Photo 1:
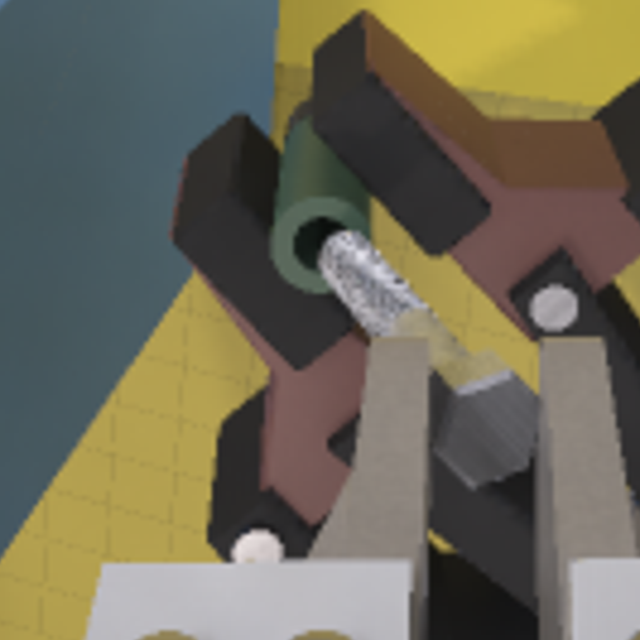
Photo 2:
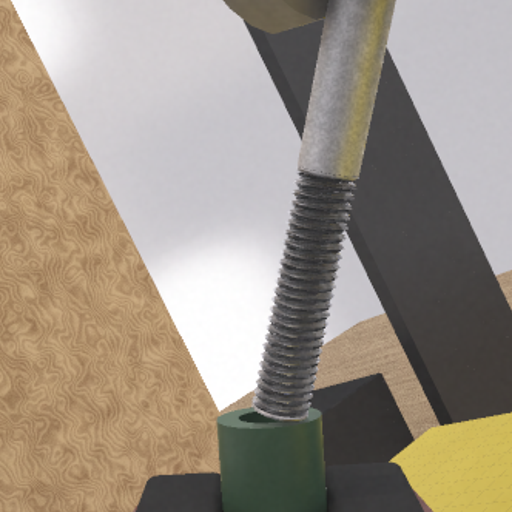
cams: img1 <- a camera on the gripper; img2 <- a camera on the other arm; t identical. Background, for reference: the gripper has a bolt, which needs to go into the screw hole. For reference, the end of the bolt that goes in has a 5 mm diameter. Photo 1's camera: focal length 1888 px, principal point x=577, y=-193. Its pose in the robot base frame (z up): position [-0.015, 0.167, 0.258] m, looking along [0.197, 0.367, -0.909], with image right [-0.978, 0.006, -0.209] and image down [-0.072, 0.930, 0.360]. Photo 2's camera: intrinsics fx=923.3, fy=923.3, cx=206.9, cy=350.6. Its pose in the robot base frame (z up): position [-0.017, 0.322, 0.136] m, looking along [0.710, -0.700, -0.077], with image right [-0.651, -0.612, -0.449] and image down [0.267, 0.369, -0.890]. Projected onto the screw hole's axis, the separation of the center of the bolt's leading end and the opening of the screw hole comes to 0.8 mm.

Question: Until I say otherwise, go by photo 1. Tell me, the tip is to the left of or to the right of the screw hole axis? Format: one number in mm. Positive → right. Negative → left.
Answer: 2.0
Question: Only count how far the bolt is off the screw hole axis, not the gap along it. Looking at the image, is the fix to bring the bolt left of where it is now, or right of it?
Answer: The fix is to bring it left.
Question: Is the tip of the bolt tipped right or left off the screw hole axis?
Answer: left
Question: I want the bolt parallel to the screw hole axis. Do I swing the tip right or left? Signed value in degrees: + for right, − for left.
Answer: 16
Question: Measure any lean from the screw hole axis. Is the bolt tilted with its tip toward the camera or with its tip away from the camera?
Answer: It's tilted 3° with its tip away from the camera.
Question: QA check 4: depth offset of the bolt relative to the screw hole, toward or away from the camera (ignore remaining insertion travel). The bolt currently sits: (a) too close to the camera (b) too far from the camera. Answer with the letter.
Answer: b
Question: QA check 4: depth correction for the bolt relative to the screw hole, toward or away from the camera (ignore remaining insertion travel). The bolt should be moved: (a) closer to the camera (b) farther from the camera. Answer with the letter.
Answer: a
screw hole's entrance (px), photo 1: x=322, y=244
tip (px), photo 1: x=344, y=257
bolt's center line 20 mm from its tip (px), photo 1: x=413, y=337
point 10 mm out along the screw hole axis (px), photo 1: x=319, y=289
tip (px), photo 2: x=279, y=411
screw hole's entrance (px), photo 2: x=268, y=416
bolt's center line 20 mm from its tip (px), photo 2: x=327, y=174
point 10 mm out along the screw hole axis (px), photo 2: x=261, y=301
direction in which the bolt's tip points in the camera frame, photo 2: [-0.16, 0.94, 0.30]
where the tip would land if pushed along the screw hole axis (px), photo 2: x=280, y=420
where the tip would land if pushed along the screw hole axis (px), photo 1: x=344, y=253
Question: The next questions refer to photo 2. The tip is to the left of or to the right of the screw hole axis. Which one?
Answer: right
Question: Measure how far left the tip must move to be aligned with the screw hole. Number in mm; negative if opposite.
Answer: 1.0
